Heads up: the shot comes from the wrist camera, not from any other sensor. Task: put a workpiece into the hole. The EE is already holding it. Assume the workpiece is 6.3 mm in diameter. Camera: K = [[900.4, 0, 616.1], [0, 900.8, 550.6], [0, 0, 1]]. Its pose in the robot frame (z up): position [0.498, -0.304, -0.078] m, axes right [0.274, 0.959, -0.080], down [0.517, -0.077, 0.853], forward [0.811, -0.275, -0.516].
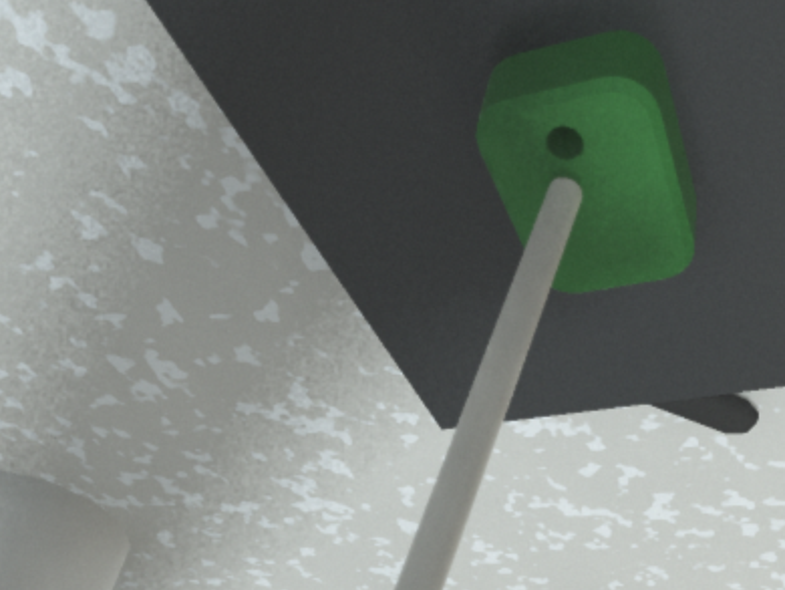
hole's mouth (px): (564, 144)
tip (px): (565, 192)
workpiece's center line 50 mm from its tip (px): (489, 399)
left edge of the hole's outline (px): (546, 140)
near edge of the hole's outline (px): (567, 127)
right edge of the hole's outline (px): (582, 148)
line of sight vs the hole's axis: 35°
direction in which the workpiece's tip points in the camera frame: [0.21, -0.84, 0.49]
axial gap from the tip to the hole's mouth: 3.6 mm
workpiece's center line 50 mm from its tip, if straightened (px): (530, 400)
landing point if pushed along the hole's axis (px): (567, 180)
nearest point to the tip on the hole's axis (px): (562, 156)

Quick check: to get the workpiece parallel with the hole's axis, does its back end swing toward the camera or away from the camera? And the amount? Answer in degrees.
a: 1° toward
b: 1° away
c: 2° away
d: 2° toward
d

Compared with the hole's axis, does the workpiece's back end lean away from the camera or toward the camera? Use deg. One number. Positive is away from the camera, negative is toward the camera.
2

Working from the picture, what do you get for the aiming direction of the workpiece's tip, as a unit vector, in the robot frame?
[0.02, 0.13, -0.99]

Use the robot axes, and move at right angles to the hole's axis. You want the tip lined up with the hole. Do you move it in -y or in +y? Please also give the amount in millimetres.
+y, 1.8 mm

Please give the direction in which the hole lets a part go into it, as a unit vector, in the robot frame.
[0.00, 0.00, -1.00]

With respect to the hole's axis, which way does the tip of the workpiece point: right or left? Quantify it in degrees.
right, 7°

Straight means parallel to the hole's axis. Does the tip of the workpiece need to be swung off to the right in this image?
No.

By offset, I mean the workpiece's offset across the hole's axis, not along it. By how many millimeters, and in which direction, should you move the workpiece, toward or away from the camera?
7.2 mm toward the camera

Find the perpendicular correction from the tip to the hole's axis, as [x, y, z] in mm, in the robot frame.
[-7.1, 1.8, 0.0]

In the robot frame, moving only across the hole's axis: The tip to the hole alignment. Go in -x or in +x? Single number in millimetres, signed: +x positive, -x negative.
-7.1
